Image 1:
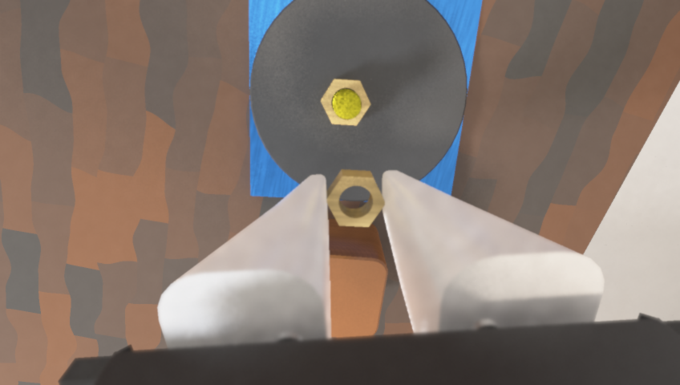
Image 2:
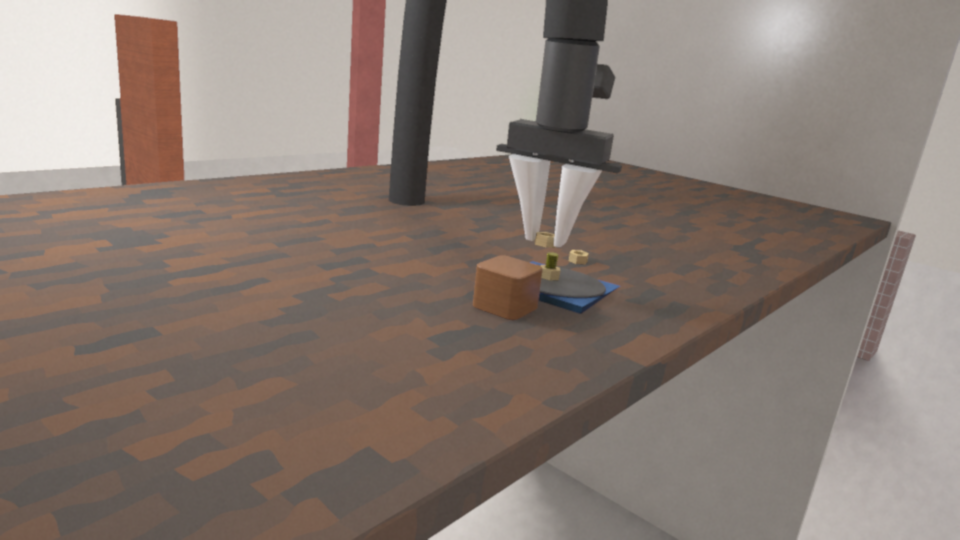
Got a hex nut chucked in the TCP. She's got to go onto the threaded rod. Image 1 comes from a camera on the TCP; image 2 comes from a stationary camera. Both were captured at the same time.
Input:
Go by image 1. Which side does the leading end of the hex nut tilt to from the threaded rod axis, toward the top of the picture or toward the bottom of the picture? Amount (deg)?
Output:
0.0°

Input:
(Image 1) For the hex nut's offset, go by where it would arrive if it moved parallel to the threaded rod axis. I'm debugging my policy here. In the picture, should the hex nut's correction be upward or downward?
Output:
Upward

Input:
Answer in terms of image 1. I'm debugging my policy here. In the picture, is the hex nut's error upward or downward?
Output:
Downward

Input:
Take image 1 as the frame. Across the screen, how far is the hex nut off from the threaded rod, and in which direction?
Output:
2 mm to the right
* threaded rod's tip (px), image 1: (347, 105)
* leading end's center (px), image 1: (354, 193)
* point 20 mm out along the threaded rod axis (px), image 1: (350, 110)
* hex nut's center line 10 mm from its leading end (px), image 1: (355, 201)
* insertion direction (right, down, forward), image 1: [-0.03, -0.30, 0.95]
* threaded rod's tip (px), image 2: (553, 253)
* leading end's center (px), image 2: (544, 245)
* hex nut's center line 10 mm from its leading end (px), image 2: (546, 234)
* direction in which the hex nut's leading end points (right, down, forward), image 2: [-0.14, 0.95, 0.27]
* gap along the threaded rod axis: 14 mm
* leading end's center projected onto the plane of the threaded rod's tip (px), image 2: (542, 259)
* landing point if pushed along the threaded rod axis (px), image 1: (351, 183)
